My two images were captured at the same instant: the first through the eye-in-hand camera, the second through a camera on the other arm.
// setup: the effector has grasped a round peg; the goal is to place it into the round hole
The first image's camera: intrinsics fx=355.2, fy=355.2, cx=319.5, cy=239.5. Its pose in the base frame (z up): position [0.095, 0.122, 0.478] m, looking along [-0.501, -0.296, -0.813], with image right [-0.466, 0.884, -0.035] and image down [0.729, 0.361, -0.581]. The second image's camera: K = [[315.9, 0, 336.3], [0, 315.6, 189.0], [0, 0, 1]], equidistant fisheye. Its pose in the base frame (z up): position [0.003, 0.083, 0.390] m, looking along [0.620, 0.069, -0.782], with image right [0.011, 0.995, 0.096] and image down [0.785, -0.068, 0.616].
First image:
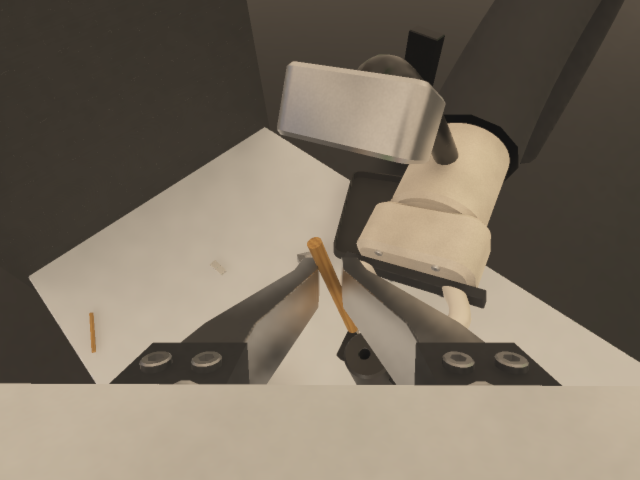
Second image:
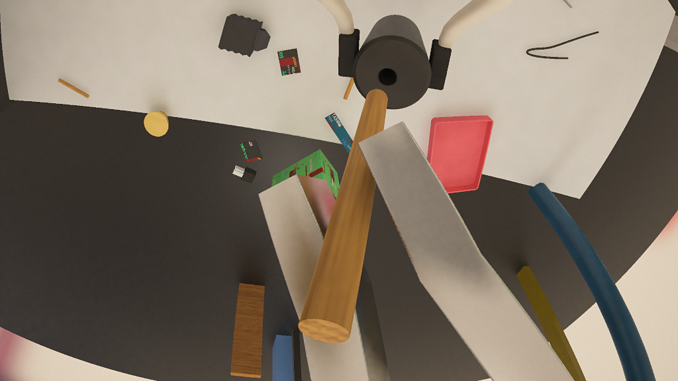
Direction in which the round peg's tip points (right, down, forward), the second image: [0.19, -0.61, 0.77]
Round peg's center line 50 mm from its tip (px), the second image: (343, 248)
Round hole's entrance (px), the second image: (387, 77)
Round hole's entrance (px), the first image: (364, 353)
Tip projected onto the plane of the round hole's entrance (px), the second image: (382, 72)
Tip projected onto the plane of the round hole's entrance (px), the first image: (362, 350)
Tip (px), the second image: (376, 98)
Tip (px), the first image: (352, 327)
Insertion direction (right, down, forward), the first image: [0.28, 0.66, 0.70]
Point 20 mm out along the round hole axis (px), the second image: (383, 99)

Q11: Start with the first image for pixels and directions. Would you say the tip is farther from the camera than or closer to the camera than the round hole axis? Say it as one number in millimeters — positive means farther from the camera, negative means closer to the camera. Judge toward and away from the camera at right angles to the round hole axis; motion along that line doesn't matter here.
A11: 2.2

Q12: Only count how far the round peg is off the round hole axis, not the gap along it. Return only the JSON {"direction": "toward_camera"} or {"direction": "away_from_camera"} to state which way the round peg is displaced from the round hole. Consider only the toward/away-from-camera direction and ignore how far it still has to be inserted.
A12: {"direction": "away_from_camera"}
